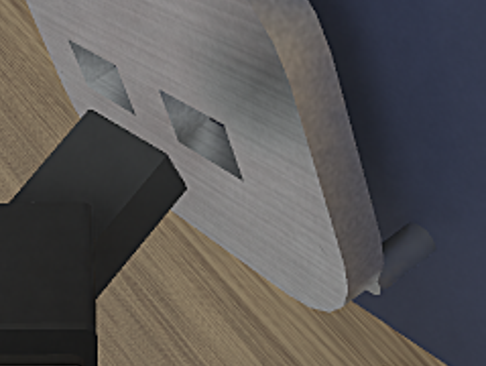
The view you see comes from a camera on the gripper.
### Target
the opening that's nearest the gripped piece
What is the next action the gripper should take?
Tilt the gripped piece's tail end 16° up in the image and 5° closer to the camera, pivoting on its tip. Turn it 15° counterclockwise, as seen from its tail end. Shift the gripped piece 3.2 mm down in the image. Then slide it straight in.
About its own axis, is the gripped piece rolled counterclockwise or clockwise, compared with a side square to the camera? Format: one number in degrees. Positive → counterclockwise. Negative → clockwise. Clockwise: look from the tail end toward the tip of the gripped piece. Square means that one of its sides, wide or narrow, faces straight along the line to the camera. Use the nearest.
35
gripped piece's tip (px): (139, 146)
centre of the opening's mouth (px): (199, 133)
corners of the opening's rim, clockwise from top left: (158, 88), (223, 124), (243, 181), (178, 141)
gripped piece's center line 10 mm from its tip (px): (92, 201)
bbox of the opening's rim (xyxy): [158, 88, 243, 181]
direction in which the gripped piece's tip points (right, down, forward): [0.65, -0.75, 0.15]
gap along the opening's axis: 8.1 mm
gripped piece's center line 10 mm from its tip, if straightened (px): (80, 186)
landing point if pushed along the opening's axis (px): (185, 115)
